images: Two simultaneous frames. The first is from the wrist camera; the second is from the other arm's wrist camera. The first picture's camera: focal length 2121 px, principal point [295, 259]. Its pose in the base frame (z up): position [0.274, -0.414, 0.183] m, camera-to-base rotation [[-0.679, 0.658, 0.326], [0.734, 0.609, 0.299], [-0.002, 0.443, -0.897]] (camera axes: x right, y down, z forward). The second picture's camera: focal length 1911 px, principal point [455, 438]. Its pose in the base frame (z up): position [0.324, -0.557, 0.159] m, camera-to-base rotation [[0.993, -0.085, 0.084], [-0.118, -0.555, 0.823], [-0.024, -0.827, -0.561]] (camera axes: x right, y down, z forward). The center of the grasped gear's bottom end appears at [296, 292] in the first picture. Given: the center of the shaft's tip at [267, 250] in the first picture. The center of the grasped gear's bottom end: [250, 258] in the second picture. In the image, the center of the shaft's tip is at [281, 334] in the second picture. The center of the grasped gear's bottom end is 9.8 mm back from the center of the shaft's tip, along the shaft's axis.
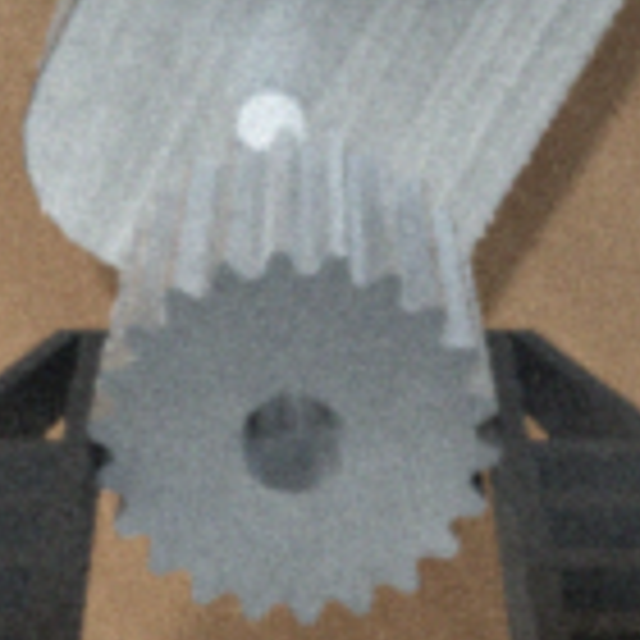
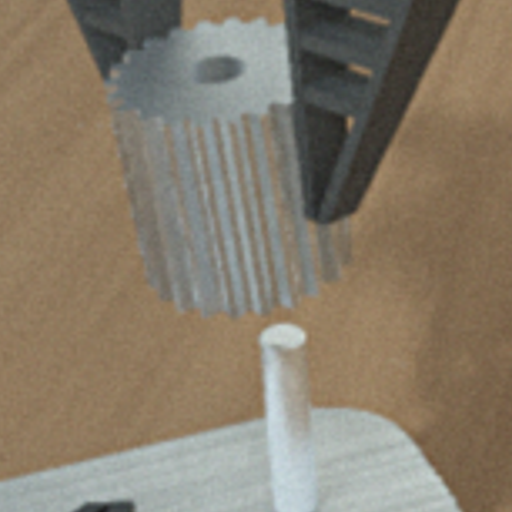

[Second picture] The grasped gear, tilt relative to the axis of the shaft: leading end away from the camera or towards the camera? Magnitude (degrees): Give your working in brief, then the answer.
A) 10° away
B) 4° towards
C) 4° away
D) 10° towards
Leading end at [250, 258]
20 mm back along its center line: [221, 97]
If it were straight, that would be at [234, 89]
The difference has a component of 5.5 px towards the camera
At about 3.92 px/mm, that's 5.5 / 3.92 = 1.4 mm
Its back end leans asin(1.4 / 20) = 4° that way, so its leading end points away from the camera
Final answer: C
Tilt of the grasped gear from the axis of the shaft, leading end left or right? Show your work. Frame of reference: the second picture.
Leading end at [250, 258]
20 mm back along its center line: [221, 97]
If it were straight, that would be at [234, 89]
The difference has a component of 13.5 px left
At about 9.67 px/mm, that's 13.5 / 9.67 = 1.4 mm
Its back end leans asin(1.4 / 20) = 4° that way, so its leading end points right
Final answer: Right
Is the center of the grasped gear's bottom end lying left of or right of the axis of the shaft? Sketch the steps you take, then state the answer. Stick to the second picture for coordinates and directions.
Leading end at [250, 258], shaft at [281, 334]
Gap along the axis ≈ 9.8 mm
Pushed straight on, it lands at [257, 335]
Its miss has a component of 23.9 px left
Scale that way ≈ 8.89 px/mm
Offset = 23.9 / 8.89 = 2.7 mm
Final answer: Left
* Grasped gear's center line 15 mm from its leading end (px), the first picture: [294, 384]
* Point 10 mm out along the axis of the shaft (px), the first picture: [264, 316]
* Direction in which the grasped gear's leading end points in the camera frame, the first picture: [0.01, -0.35, 0.94]
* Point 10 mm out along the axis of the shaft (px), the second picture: [275, 257]
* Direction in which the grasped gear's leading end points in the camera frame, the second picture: [0.08, 0.78, 0.62]
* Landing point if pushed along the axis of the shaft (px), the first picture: [296, 229]
